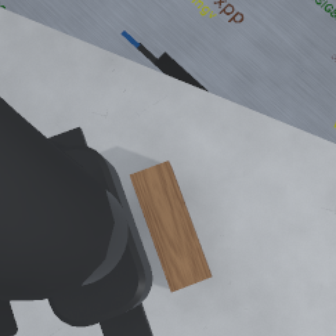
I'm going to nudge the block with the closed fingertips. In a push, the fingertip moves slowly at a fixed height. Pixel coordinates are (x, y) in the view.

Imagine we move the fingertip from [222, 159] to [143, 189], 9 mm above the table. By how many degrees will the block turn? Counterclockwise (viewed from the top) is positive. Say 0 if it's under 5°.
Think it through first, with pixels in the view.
In the view, it goes mostly left.
The center of mass is at [171, 226].
The push's line passes above the center of mass.
Pushing left, above the center of mass, turns it counterclockwise.
Answer: 36
